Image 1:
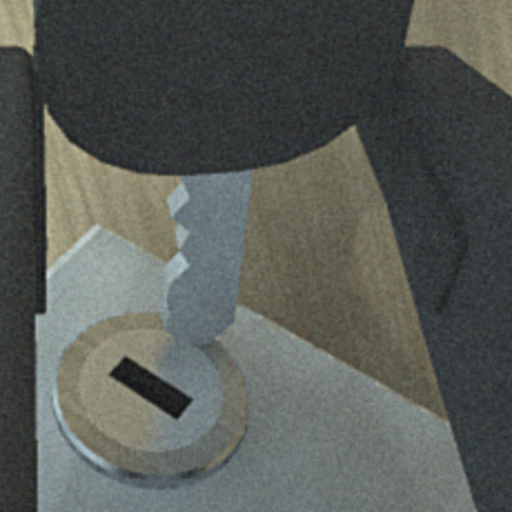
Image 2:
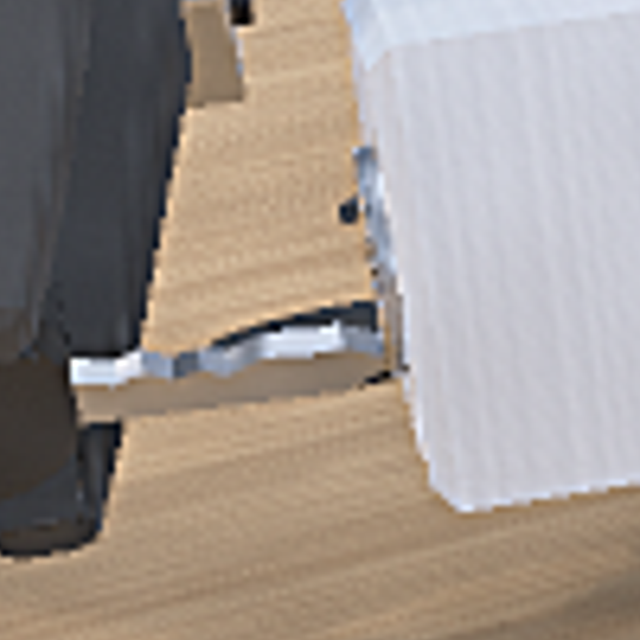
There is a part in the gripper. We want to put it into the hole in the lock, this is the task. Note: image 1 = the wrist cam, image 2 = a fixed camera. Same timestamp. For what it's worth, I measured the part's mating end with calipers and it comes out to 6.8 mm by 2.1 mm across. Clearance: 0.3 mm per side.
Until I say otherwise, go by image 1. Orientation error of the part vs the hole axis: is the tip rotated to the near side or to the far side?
far side
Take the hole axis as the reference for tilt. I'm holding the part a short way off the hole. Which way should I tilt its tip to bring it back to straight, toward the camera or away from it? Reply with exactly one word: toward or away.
toward
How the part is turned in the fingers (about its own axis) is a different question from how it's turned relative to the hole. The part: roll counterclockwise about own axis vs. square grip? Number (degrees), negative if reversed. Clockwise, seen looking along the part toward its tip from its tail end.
3
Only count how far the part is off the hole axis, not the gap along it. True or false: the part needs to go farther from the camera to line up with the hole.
False
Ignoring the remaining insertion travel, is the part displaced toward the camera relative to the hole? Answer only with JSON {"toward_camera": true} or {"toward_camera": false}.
{"toward_camera": false}
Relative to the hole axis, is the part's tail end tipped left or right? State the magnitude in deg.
1° left
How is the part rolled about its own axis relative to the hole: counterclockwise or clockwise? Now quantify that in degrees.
43° counterclockwise
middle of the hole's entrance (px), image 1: (150, 387)
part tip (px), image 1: (193, 336)
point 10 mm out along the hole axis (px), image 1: (155, 313)
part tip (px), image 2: (382, 352)
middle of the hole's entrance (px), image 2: (371, 262)
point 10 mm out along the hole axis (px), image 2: (237, 282)
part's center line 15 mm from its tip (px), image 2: (181, 376)
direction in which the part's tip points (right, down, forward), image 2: [0.97, -0.12, 0.22]
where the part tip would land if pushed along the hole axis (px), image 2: (385, 351)
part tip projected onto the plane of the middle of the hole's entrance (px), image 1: (192, 338)
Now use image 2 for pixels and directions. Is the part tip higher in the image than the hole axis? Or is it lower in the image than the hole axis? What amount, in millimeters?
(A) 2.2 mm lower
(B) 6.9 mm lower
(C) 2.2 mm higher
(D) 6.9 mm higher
B
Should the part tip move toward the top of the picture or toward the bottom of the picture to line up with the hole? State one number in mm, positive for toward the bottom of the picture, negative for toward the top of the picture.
-6.9
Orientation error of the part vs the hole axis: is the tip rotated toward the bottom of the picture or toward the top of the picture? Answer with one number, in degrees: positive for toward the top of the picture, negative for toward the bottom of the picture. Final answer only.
-2
